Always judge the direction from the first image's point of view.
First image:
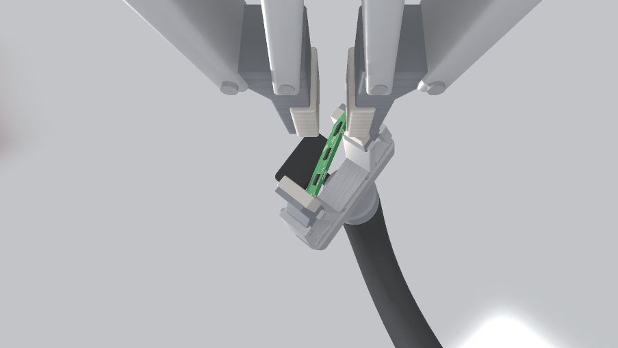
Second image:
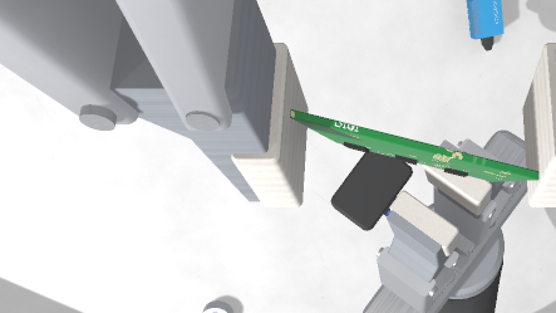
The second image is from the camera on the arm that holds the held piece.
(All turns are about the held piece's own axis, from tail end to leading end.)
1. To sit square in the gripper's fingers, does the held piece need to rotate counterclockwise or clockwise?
clockwise
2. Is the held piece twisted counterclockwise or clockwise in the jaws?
counterclockwise
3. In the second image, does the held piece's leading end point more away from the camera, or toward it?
away
